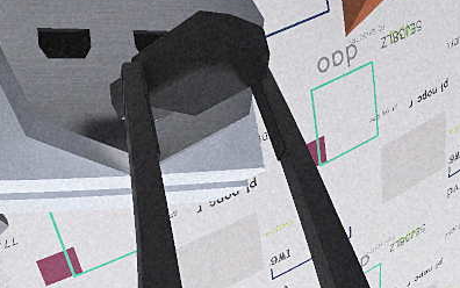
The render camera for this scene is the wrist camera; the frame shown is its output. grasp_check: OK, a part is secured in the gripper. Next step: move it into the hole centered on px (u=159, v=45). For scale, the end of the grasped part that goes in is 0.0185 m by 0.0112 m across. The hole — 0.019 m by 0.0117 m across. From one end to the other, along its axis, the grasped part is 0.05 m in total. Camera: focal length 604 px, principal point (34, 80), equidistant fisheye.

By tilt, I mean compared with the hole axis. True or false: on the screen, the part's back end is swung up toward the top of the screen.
True

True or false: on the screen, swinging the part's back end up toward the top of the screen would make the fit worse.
True

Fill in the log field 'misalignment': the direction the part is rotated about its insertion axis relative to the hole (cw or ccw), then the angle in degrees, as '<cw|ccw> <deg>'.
cw 3.4

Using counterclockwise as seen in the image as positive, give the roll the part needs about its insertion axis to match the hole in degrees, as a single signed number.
3.4

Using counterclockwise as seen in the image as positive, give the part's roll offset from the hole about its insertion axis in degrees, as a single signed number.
-3.4

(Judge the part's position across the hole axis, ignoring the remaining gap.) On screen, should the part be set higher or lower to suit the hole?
higher

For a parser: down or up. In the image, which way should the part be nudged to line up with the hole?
up

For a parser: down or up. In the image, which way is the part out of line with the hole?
down

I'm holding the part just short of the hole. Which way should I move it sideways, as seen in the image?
Right.

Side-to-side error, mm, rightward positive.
-16.7 mm

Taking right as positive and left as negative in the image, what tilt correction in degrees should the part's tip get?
19.4°
